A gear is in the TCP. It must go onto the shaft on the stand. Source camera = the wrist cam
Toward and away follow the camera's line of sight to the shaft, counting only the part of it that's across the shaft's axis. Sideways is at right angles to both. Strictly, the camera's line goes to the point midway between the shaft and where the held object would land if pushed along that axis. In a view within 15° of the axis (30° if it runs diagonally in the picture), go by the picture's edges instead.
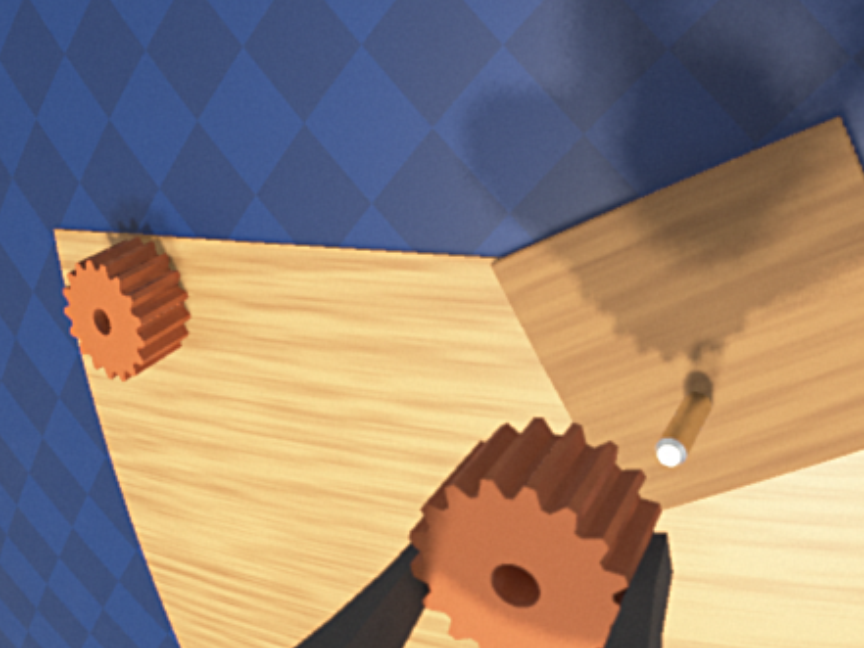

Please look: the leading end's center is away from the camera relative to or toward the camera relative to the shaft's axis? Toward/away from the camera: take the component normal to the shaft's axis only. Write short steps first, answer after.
Leading end at [560, 514], shaft at [668, 455]
Gap along the axis ≈ 45.5 mm
Pushed straight on, it lands at [639, 398]
Its miss has a component of 33.0 px toward the camera
Scale that way ≈ 3.87 px/mm
Offset = 33.0 / 3.87 = 8.5 mm
Answer: toward
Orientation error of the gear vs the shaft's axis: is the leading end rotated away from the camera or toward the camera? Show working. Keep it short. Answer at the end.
Leading end at [560, 514]
20 mm back along its center line: [519, 579]
If it were straight, that would be at [515, 583]
The difference has a component of 4.7 px toward the camera
At about 4.39 px/mm, that's 4.7 / 4.39 = 1.1 mm
Its rear end leans asin(1.1 / 20) = 3° that way, so its leading end points away from the camera
Answer: away
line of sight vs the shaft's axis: 35 degrees
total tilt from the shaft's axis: 3 degrees
